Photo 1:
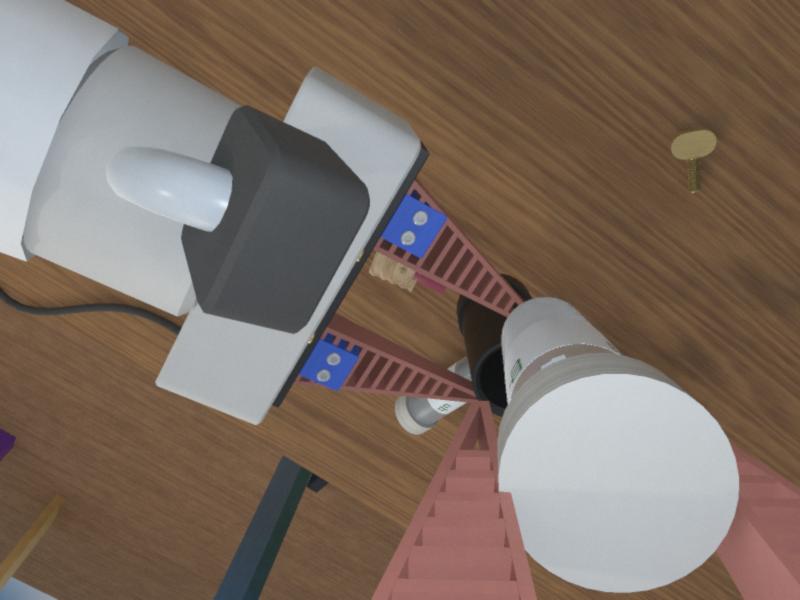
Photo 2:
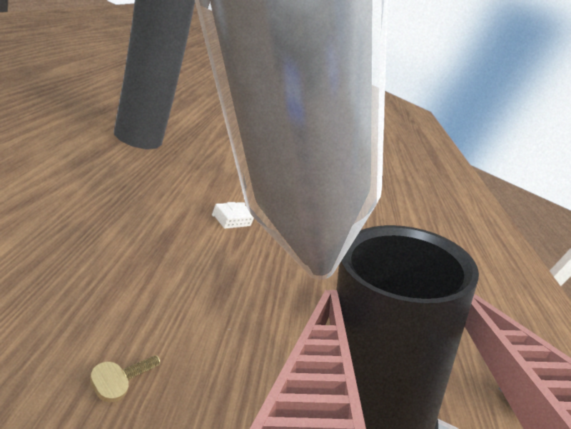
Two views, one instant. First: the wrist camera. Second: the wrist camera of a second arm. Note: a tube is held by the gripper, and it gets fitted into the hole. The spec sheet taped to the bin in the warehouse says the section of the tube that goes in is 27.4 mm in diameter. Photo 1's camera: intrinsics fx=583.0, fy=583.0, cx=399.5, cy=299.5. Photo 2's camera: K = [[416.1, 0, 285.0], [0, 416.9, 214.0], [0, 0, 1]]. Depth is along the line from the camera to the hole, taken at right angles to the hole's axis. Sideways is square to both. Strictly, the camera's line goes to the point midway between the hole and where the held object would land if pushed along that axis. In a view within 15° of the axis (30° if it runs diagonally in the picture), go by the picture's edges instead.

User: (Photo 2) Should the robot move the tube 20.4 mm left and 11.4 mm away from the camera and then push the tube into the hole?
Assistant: Not yet. That move goes the wrong way. Swing the tube's tail end 5.0° right and 14.4° away from the camera, pivoting on its leading end. Shift the tube 20.4 mm right and 11.4 mm away from the camera. Then guide it straight in.
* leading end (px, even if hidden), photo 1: [538, 326]
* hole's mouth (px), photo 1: [517, 380]
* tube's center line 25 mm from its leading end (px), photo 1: [545, 339]
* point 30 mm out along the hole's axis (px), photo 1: [532, 425]
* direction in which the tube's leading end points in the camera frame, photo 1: [0.15, -0.13, 0.98]
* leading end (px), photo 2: [320, 268]
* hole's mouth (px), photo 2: [407, 258]
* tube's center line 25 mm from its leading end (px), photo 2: [311, 186]
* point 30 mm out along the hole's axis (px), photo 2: [428, 145]
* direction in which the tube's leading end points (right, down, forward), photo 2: [0.13, 0.74, 0.66]
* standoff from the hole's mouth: 1.1 mm
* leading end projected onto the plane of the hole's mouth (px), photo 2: [320, 272]
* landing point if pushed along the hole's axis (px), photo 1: [537, 324]

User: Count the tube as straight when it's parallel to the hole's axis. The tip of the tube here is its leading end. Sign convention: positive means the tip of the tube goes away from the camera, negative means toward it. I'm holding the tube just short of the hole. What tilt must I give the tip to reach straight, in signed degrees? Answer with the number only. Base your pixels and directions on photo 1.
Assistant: -15.2

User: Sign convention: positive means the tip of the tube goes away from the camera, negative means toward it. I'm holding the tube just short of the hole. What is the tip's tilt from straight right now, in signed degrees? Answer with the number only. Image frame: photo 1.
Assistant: 15.2

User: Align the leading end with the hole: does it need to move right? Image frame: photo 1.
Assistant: no
